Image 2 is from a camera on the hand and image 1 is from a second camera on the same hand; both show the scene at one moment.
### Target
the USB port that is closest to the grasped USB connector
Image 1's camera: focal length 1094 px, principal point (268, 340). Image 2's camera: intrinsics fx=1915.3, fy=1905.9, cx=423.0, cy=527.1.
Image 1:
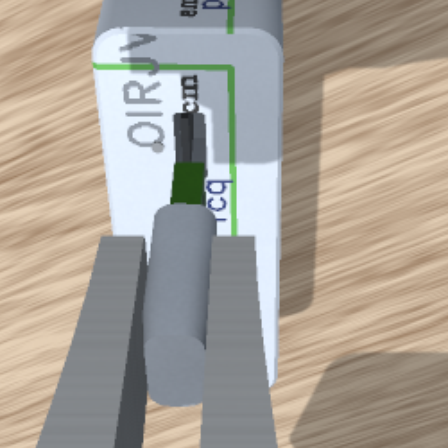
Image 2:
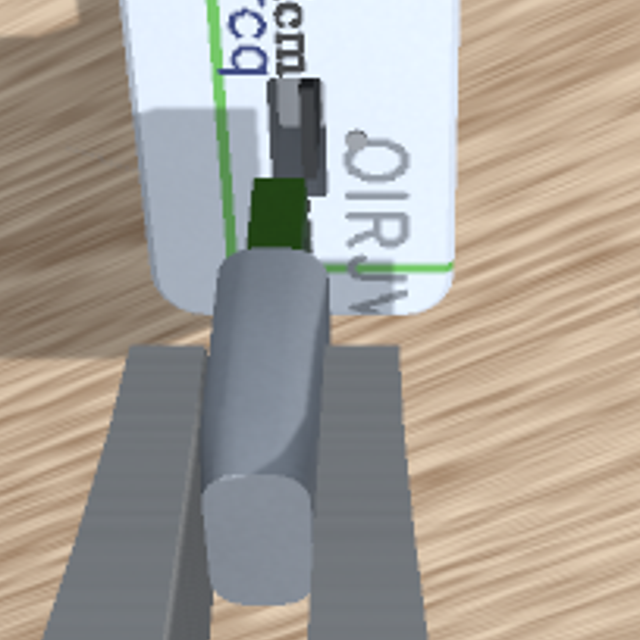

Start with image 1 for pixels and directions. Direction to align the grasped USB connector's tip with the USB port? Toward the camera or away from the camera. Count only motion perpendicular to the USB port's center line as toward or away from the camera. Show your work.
Image 1: tip at (191, 193), USB port at (190, 146)
Image 2: tip at (282, 235), USB port at (297, 139)
Let g be the gap along the axis, d the offset away from image 1's camera, and s the offset to the right in image 1
s ≈ 0.6 mm
In image 1 it looks 7.0 mm out along the axis: 0.56 g + 0.83 d = 7.0
In image 2 it looks 8.2 mm out along the axis: 0.54 g - 0.84 d = 8.2
Solving: g = 13.8 mm, d = -0.9 mm
So: away
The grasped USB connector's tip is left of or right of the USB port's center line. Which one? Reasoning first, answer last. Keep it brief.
Tip at (191, 193), USB port at (190, 146)
Gap along the axis ≈ 13.7 mm
Pushed straight in, it lands at (195, 142)
Its miss has a component of 4.0 px right
Scale that way ≈ 6.2 px/mm
Offset = 4.0 / 6.2 = 0.6 mm
So: right
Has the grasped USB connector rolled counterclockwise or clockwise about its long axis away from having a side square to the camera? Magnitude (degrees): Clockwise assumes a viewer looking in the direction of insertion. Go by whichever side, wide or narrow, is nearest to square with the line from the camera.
6 degrees counterclockwise
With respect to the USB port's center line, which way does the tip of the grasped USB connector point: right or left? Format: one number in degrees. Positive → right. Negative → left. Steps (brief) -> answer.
Tip at (191, 193)
30 mm back along its center line: (179, 329)
If it were straight, that would be at (180, 329)
The difference has a component of 0.9 px left
At about 7.54 px/mm, that's 0.9 / 7.54 = 0.1 mm
Its tail end leans asin(0.1 / 30) = 0° that way
So: 0
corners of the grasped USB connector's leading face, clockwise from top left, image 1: (174, 160), (204, 161), (207, 224), (178, 224)
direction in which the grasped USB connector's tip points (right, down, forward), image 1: [0.00, -0.70, 0.71]
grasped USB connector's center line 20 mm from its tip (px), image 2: (271, 383)
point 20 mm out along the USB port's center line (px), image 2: (287, 271)
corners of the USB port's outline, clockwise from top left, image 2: (265, 78), (323, 78), (327, 197), (272, 197)
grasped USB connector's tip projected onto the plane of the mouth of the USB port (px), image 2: (290, 146)
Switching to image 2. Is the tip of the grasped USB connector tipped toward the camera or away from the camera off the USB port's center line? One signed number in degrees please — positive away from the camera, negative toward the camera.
0
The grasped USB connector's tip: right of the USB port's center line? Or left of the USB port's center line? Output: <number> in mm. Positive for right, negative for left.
-0.6
